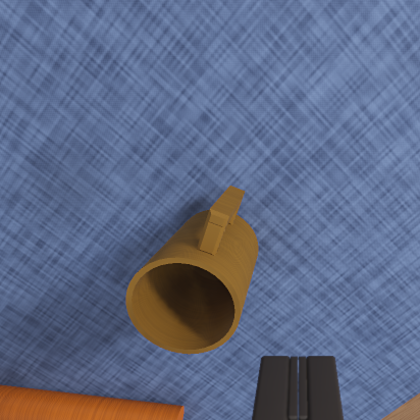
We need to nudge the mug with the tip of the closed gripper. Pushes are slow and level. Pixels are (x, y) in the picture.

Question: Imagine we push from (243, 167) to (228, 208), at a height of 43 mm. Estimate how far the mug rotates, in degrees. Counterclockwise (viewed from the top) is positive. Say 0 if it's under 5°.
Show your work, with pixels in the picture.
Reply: In the picture, it goes mostly down.
The center of mass is at (208, 261).
The push's line passes through the center of mass.
Pushing down, through the center of mass, slides it with almost no turn.
Answer: 0
